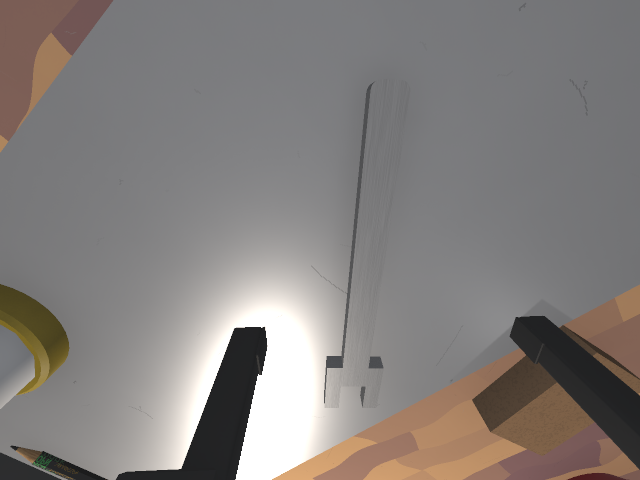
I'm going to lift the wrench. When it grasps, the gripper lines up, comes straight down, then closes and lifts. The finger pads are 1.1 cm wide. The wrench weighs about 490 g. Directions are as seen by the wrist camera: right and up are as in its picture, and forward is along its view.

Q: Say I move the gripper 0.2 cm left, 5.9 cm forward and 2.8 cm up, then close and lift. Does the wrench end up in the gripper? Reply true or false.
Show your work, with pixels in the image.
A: Open fingertips: [281, 261] and [445, 255]
Their height above the table: 0.6 cm
Way in: clear.
The fingers overlap it by 0.6 cm from their tips.
Width at the pads: 1.9 cm
Once gripped, the pads press on it head-on.
Weight: about 490 g
Center of mass: [362, 295], 2.9 cm horizontally from the middle of where it's gripped
The pads can hold that.
Answer: true

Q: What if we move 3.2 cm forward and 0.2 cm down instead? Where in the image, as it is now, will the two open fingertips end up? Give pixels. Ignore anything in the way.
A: [278, 318] and [471, 311]

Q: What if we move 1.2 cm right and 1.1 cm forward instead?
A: [295, 328] and [520, 319]

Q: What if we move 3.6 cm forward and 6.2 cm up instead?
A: [279, 203] and [467, 197]
